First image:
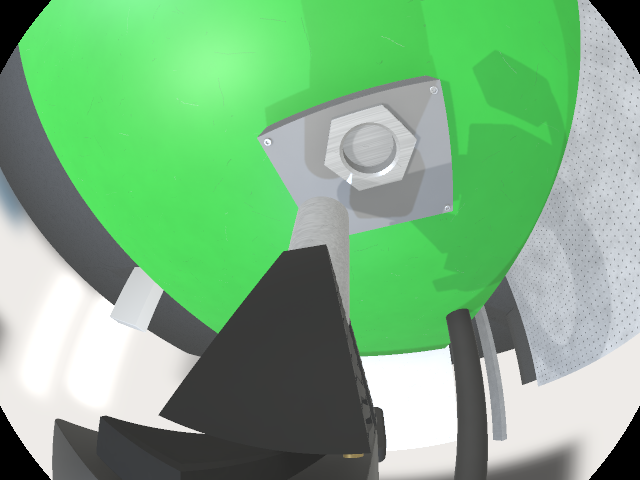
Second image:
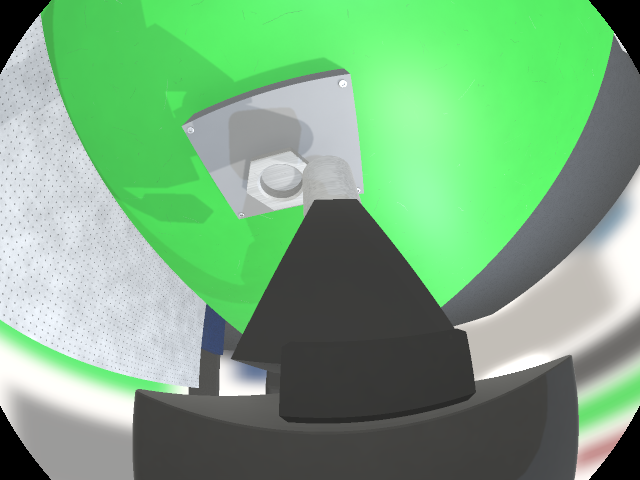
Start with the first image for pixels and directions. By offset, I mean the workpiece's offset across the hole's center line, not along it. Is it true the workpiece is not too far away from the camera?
No
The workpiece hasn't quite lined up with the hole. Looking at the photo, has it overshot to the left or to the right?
It has overshot to the left.
